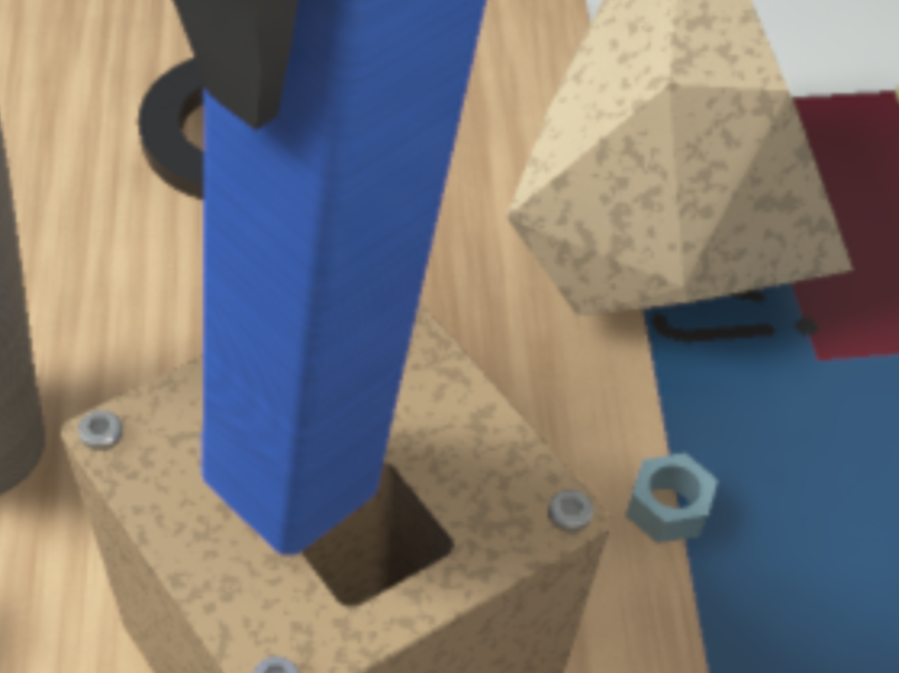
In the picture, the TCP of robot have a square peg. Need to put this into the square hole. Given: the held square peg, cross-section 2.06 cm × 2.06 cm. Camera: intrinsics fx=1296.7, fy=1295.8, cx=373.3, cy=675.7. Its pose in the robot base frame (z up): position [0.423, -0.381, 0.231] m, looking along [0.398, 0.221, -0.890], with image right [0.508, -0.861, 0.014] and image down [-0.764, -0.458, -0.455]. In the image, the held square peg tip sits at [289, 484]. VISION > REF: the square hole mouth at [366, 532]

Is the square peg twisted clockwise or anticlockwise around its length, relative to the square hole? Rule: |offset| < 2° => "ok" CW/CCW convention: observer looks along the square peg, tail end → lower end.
anticlockwise
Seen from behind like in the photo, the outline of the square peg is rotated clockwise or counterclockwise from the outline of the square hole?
counterclockwise
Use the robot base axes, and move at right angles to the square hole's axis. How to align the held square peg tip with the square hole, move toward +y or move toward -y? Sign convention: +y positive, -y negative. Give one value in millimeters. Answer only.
-13
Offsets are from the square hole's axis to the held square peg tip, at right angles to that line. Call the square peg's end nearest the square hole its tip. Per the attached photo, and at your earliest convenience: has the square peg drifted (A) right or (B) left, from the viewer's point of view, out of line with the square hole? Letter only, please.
B
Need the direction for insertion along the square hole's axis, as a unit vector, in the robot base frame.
[0.00, 0.00, -1.00]
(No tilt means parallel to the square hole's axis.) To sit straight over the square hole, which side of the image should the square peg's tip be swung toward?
Right
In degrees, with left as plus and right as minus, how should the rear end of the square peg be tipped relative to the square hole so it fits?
+6°
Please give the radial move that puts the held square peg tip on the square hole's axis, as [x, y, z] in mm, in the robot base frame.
[0.4, -13.5, 0.0]
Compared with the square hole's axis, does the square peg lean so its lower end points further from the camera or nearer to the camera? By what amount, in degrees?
further, 2°
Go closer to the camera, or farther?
Closer.
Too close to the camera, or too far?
Too far.
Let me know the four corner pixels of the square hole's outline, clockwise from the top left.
[272, 515], [384, 455], [460, 548], [346, 613]
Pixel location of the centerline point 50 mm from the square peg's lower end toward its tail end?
[317, 250]
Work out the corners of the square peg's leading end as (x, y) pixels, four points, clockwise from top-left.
[205, 478], [292, 416], [373, 491], [286, 557]
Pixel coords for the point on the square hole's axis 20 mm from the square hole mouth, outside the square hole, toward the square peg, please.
[367, 453]
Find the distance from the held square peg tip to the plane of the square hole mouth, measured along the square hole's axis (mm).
3 mm
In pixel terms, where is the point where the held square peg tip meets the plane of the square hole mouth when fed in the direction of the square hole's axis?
[290, 496]
